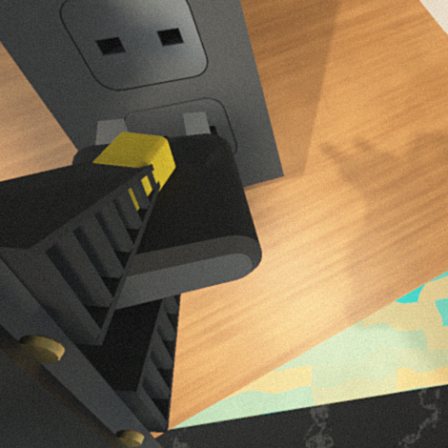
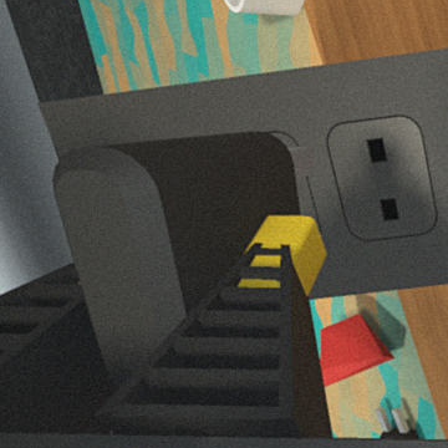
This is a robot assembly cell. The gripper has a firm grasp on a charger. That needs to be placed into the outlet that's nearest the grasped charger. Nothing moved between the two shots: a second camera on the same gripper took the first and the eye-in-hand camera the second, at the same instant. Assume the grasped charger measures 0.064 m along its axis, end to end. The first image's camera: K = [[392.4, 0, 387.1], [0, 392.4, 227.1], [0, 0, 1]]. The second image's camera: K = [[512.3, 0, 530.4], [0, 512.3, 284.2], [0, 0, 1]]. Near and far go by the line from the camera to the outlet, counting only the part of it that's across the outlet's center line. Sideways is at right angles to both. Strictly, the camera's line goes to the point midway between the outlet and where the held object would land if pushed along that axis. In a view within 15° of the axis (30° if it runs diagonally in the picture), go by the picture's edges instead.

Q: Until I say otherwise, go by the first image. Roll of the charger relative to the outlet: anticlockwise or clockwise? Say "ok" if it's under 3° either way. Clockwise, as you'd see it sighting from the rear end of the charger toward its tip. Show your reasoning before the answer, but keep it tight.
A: Across its tip, its midline runs from (100, 126) to (206, 116)
Matched to the outlet, that would run from (103, 132) to (204, 111)
So it's rolled about 8° clockwise
Answer: Clockwise
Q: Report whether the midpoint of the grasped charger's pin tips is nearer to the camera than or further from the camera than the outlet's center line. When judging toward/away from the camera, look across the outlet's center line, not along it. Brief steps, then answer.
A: The first image: tip at (155, 121), outlet at (141, 41)
The second image: tip at (310, 204), outlet at (383, 180)
Let g be the gap along the axis, d the offset away from the first image's camera, and s the offset to the right in the first image
s ≈ 2.7 mm
In the first image it looks 21.6 mm out along the axis: 0.35 g + 0.94 d - 0.02 s = 21.6
In the second image it looks 18.8 mm out along the axis: 0.31 g - 0.75 d - 0.58 s = 18.8
Solving: g = 63.9 mm, d = -0.7 mm
Answer: Nearer
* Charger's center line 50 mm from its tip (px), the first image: (165, 234)
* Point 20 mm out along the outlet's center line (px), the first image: (142, 62)
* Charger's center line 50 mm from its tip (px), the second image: (182, 261)
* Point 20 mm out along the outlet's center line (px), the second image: (366, 188)
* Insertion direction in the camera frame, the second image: [0.01, -0.33, 0.94]
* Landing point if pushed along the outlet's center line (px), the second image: (381, 172)
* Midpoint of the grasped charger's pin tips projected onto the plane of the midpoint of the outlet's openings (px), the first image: (148, 40)
